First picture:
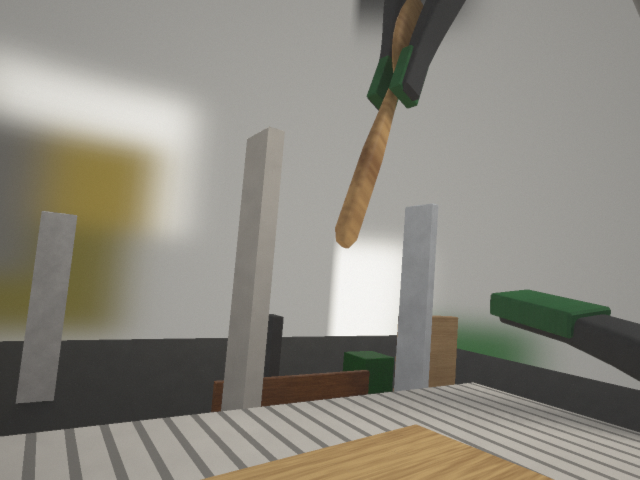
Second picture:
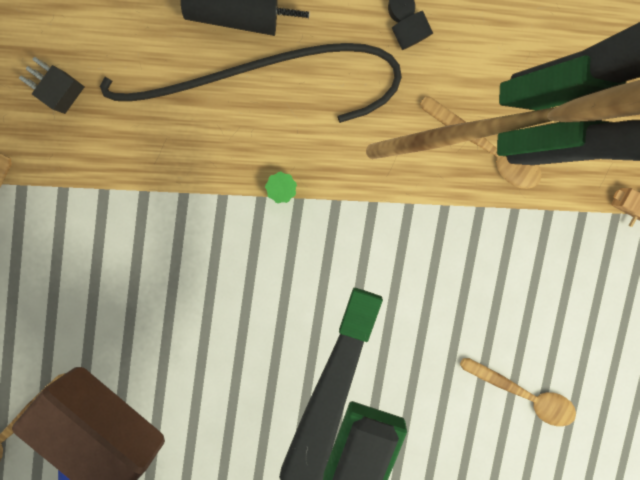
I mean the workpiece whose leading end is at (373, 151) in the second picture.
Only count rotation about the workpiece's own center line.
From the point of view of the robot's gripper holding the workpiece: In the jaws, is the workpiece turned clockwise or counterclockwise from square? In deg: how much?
16 degrees counterclockwise
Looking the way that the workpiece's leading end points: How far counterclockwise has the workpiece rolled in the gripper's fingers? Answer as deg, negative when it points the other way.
16
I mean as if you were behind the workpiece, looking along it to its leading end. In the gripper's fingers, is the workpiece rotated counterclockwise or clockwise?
Counterclockwise
